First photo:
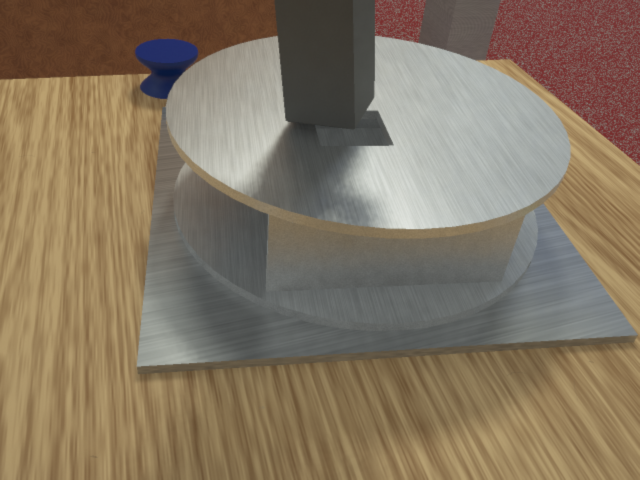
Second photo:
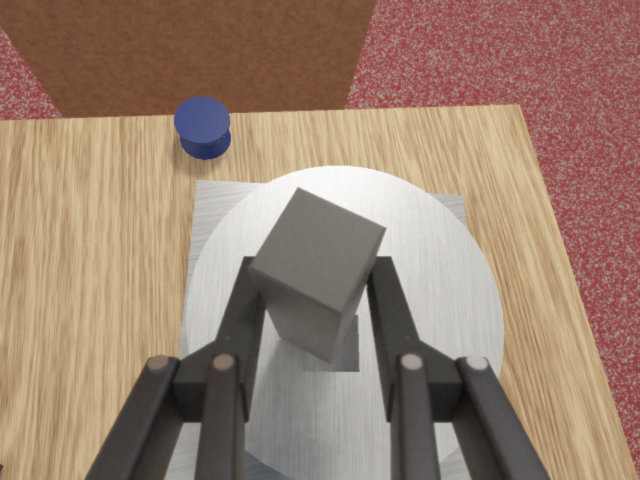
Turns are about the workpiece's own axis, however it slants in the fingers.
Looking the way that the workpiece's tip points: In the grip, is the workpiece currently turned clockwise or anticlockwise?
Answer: Clockwise
